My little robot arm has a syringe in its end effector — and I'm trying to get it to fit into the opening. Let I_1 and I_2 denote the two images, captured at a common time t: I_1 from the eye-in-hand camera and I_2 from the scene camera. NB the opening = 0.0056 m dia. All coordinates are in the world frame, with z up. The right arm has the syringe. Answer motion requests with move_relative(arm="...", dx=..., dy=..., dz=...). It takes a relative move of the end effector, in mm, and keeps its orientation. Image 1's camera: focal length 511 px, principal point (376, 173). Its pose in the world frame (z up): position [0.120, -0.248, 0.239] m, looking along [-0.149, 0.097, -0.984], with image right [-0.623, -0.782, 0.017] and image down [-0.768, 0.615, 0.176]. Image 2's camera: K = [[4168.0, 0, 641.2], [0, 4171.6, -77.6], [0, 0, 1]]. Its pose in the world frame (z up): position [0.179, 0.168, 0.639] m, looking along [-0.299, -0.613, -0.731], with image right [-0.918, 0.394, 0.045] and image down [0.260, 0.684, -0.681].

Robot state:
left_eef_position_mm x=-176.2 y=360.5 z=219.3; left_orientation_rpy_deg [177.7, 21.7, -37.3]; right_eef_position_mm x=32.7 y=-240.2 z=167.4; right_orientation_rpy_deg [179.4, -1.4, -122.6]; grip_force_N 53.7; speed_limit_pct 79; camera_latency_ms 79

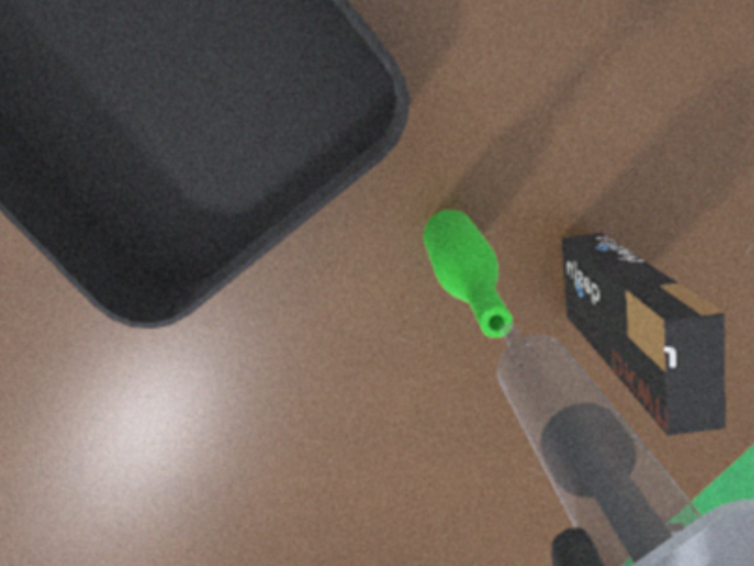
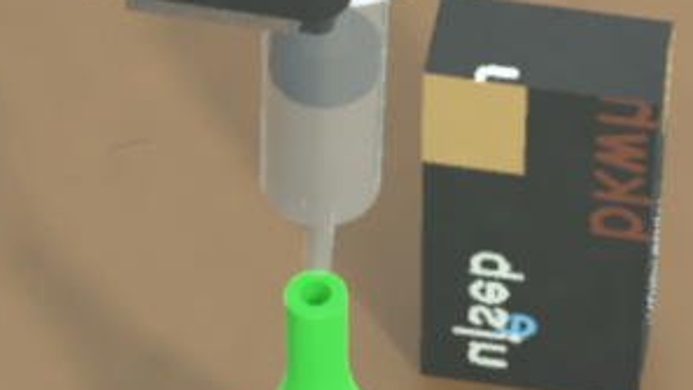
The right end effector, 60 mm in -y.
move_relative(arm="right", dx=0.0, dy=-60.0, dz=0.0)
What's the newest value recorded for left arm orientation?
[177.7, 21.7, -37.3]
